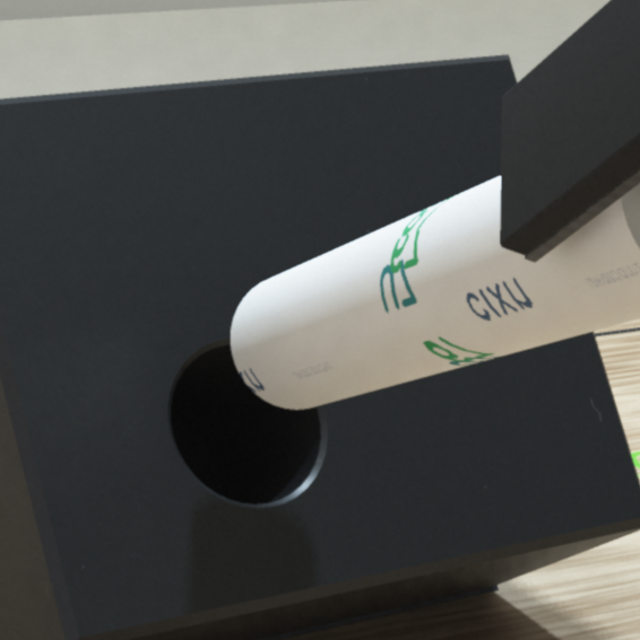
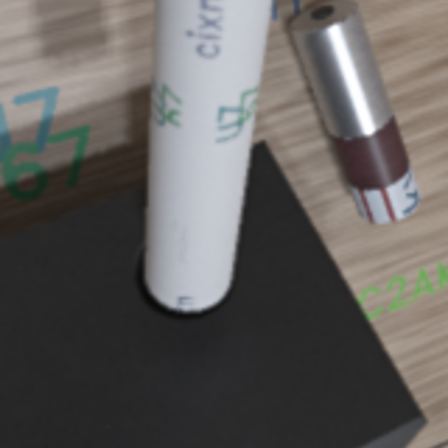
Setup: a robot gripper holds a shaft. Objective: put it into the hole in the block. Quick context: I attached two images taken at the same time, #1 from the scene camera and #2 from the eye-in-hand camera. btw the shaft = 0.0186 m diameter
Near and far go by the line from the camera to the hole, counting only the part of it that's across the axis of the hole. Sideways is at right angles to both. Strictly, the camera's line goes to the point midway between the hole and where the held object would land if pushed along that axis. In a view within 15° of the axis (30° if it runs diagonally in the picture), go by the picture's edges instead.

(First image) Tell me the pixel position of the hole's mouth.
[248, 422]
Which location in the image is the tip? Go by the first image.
[294, 341]
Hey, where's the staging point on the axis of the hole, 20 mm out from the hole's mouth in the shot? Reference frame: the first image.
[312, 382]
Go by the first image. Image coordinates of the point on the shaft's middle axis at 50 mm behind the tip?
[454, 284]
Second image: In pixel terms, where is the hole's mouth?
[185, 268]
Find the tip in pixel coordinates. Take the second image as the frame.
[188, 272]
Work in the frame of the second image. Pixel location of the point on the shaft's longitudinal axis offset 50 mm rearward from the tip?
[203, 105]
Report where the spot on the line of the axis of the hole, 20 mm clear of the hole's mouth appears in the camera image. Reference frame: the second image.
[184, 230]
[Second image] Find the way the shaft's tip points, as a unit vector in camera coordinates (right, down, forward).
[-0.08, 0.77, 0.63]
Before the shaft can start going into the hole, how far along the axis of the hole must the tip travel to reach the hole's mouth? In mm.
15 mm
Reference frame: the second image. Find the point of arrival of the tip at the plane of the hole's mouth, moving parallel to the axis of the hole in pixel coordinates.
[188, 298]
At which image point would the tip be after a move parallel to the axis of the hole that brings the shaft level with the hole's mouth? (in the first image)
[249, 372]
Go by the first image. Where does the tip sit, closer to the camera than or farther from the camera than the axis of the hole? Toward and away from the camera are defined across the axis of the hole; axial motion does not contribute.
Farther
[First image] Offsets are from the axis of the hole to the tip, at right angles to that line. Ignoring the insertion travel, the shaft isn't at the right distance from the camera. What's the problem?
It's too far from the camera.
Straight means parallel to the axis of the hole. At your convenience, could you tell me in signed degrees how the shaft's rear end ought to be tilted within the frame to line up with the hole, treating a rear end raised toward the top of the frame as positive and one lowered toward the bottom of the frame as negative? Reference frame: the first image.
+5.8°
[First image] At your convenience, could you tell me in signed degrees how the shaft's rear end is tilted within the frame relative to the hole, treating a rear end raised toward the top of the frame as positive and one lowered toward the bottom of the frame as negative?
-5.8°
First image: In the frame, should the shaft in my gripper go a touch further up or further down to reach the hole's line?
down
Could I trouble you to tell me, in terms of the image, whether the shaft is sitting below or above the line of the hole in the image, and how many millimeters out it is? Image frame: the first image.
Above, 6 mm
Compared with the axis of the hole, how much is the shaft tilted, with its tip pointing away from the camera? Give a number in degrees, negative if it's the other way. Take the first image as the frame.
10.0
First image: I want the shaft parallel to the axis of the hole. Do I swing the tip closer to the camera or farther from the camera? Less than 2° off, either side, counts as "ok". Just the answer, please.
Closer
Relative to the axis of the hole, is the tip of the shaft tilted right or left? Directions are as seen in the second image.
Left
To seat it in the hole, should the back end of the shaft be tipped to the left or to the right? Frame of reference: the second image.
left
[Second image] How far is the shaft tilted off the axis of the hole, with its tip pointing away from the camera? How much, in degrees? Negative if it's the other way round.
-11.1
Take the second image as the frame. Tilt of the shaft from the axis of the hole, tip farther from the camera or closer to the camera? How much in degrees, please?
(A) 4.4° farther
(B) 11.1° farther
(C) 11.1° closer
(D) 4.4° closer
C
